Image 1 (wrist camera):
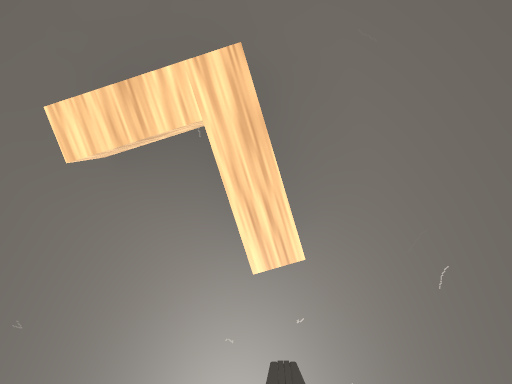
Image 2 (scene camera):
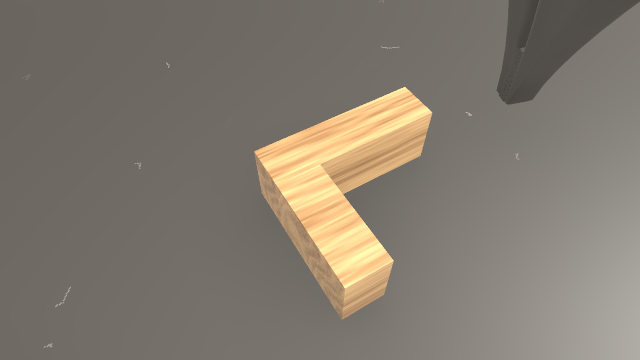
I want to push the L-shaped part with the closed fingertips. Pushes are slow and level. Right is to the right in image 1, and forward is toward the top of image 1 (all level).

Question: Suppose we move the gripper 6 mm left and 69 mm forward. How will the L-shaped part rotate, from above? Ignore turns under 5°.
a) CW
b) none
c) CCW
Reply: c

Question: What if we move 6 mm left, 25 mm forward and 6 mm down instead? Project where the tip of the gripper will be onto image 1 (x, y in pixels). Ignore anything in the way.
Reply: (268, 311)
